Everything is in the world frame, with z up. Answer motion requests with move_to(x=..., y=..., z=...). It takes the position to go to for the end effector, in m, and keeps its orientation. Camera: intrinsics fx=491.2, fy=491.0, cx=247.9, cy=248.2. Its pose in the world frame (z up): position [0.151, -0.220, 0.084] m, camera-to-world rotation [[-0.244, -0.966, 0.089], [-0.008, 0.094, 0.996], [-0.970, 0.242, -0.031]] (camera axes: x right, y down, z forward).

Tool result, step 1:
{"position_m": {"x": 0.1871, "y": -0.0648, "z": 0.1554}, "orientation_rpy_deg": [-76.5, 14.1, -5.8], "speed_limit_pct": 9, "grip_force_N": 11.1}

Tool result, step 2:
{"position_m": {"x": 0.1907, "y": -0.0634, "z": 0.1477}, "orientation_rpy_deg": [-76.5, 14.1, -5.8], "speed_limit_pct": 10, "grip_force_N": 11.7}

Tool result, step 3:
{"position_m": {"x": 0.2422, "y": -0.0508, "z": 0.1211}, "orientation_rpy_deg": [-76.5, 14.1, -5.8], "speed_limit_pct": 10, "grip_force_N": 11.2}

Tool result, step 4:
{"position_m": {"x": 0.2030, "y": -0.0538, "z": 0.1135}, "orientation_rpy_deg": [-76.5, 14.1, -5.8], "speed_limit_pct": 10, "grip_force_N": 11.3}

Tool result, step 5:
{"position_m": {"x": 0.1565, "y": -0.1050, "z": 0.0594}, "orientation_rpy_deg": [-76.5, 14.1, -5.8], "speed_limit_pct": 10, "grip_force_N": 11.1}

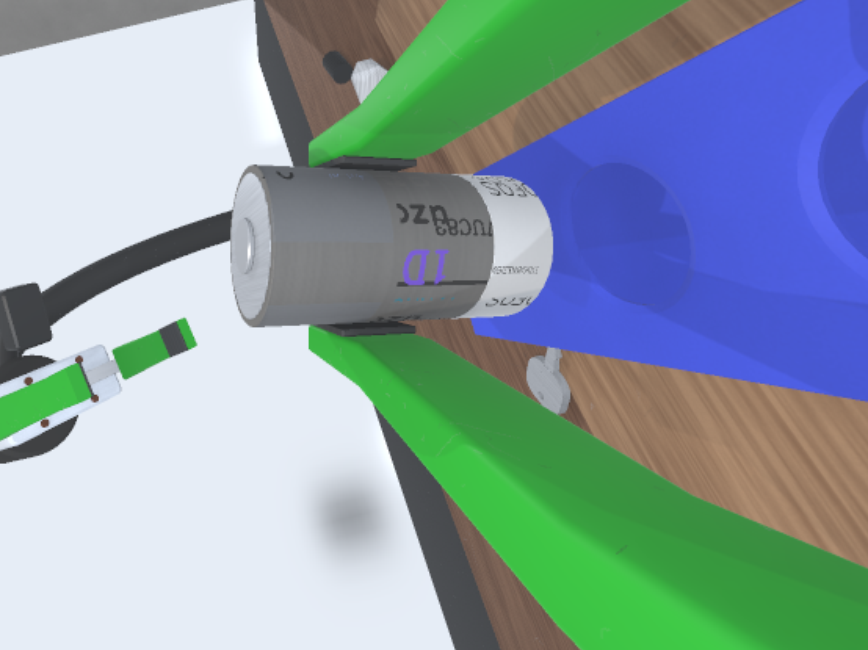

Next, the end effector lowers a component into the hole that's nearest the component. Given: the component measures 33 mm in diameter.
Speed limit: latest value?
10%

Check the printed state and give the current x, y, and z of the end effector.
{"x": 0.1565, "y": -0.1050, "z": 0.0594}

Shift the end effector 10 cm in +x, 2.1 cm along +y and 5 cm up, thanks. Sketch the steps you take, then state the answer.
Now at {"x": 0.1565, "y": -0.1050, "z": 0.0594}
Move by {"x": 0.1000, "y": 0.0210, "z": 0.0500}
x: 0.1565 + 0.1000 = 0.2565
y: -0.1050 + 0.0210 = -0.0840
z: 0.0594 + 0.0500 = 0.1094
So: move_to(x=0.2565, y=-0.0840, z=0.1094)

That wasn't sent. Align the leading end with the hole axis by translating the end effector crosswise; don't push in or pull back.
move_to(x=0.1519, y=-0.1038, z=0.0594)
